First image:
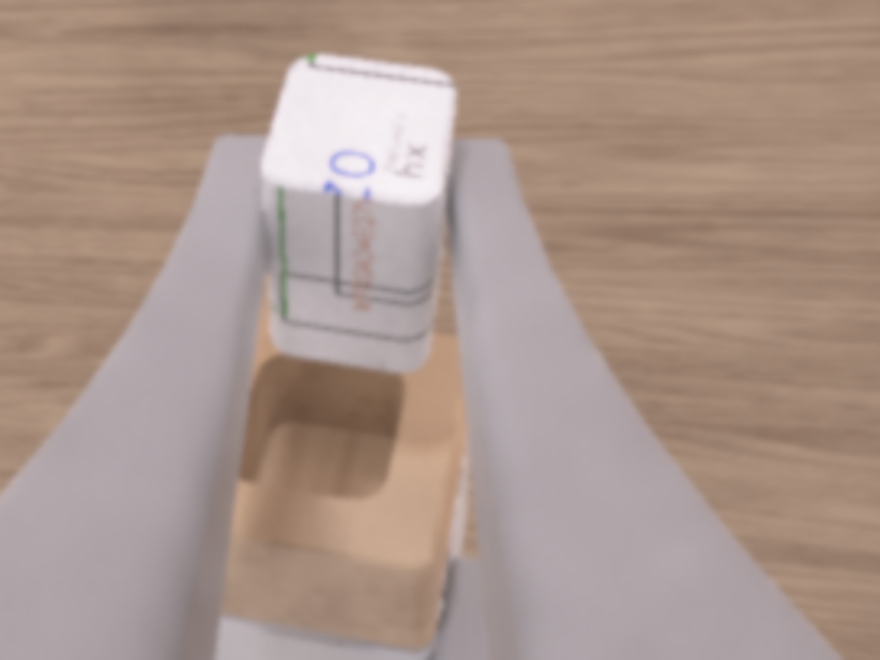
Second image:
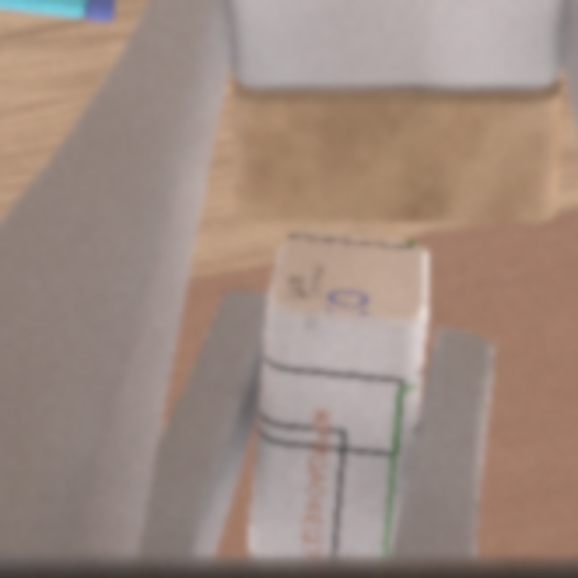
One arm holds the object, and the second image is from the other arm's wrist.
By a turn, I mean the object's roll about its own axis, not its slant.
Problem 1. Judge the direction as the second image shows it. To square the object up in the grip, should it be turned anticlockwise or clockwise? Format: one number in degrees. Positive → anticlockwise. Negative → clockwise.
-9
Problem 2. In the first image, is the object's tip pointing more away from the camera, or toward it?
away
